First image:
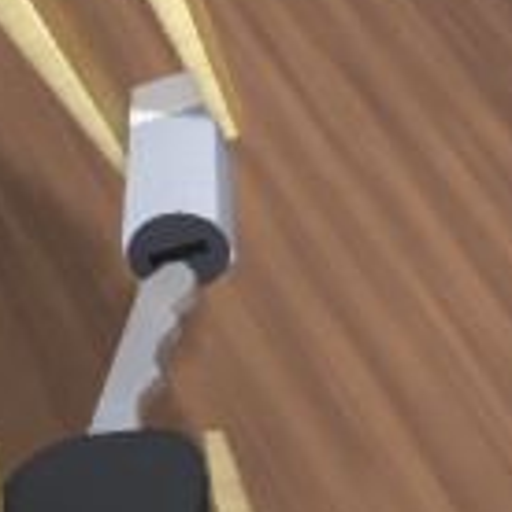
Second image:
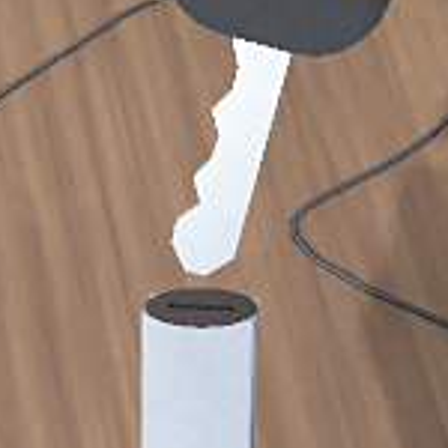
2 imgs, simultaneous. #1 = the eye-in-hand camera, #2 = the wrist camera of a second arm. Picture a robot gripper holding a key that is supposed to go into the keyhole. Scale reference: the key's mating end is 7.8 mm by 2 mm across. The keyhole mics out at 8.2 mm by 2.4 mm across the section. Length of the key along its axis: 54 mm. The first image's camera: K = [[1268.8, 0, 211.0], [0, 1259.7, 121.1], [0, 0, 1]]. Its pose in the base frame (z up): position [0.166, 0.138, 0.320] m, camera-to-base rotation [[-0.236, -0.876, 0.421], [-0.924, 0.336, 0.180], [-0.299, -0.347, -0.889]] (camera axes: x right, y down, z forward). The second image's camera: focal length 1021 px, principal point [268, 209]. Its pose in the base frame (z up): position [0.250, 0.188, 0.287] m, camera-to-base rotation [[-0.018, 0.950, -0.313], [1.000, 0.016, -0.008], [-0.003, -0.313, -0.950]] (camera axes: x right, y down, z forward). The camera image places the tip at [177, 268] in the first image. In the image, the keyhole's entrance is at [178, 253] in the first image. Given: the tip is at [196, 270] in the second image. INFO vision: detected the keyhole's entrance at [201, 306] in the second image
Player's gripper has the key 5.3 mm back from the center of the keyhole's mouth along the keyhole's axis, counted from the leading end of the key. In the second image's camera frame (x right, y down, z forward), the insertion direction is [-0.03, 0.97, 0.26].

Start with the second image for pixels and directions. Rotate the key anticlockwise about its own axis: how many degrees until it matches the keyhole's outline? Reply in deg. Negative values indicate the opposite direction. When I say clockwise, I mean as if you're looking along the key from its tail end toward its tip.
-2.4
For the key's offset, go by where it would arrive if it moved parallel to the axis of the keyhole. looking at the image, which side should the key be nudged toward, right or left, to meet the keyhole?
right
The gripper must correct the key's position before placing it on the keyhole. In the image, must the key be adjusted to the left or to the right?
To the right
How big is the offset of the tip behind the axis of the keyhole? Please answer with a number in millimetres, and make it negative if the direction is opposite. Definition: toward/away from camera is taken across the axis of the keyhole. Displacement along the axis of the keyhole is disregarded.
-1.7
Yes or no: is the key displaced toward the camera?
Yes
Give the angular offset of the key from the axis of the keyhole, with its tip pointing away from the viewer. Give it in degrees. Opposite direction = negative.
+1.9
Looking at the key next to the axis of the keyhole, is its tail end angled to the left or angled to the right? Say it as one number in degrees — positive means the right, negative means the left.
+13.5
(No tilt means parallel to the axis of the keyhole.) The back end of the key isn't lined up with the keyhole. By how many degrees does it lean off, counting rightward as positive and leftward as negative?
+13.5°
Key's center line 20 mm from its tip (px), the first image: [138, 385]
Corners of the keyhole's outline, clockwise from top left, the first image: [146, 255], [204, 238], [210, 251], [153, 268]
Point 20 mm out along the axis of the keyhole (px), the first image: [178, 358]
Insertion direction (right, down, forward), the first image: [-0.02, -0.55, 0.84]
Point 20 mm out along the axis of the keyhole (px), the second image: [203, 147]
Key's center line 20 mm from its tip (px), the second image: [238, 111]
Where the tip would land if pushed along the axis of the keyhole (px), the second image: [195, 311]
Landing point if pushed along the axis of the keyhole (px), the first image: [177, 242]
